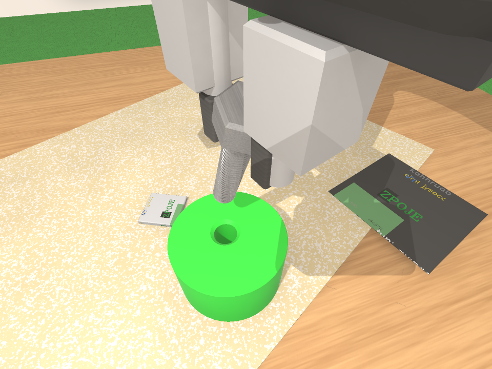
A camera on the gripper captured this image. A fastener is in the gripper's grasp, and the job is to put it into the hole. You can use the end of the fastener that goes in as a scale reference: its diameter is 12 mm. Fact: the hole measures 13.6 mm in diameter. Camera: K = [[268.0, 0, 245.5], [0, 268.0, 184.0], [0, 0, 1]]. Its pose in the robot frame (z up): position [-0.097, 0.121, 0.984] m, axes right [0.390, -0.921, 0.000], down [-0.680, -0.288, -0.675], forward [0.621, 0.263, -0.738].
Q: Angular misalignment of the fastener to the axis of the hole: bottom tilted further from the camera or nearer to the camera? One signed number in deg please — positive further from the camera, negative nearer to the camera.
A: 19
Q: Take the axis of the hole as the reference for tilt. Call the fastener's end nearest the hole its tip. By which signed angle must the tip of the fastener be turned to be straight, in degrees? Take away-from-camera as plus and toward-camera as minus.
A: -19°
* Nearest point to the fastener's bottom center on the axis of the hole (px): [222, 203]
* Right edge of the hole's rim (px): [237, 230]
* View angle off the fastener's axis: 23°
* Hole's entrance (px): [225, 231]
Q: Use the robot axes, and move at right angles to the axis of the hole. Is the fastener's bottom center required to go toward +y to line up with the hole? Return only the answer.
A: No
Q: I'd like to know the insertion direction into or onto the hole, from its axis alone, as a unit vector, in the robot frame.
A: [0.00, 0.00, -1.00]
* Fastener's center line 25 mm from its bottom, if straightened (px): [220, 157]
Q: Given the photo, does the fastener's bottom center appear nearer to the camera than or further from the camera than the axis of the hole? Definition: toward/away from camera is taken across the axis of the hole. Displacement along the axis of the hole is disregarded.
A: Further
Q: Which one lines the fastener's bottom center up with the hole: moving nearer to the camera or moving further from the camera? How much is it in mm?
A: Nearer, 7 mm
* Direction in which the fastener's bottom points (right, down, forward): [-0.19, 0.41, 0.89]
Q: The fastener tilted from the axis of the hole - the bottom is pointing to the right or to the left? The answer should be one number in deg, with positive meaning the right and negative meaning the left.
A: -8
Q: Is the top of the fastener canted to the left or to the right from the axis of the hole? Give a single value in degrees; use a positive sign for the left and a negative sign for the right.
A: -8
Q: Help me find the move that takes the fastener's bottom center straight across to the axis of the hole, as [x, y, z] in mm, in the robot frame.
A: [-6.5, -2.3, 0.0]
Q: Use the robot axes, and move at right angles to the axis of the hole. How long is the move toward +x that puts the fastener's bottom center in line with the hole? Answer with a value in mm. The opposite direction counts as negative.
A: -7
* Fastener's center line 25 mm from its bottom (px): [230, 171]
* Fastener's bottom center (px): [224, 193]
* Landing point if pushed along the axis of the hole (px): [226, 221]
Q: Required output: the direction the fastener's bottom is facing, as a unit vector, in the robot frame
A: [0.20, 0.29, -0.94]
